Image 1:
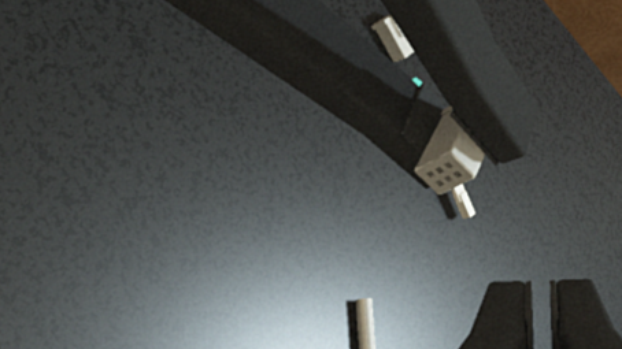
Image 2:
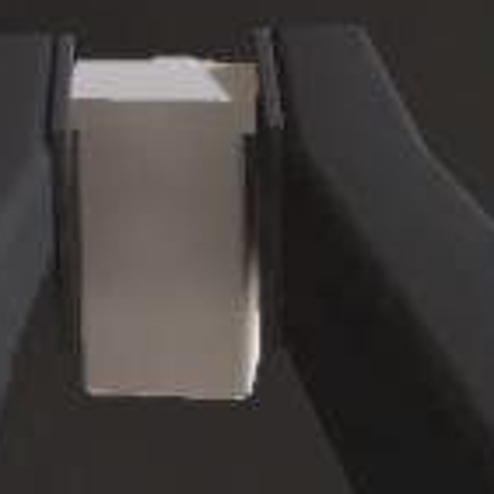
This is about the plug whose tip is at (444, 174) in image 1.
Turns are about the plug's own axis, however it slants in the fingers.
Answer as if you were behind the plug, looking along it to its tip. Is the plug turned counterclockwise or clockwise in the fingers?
Clockwise
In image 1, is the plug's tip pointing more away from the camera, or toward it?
Toward
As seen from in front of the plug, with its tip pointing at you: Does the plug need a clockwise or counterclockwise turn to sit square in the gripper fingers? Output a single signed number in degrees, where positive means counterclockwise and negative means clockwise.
-8
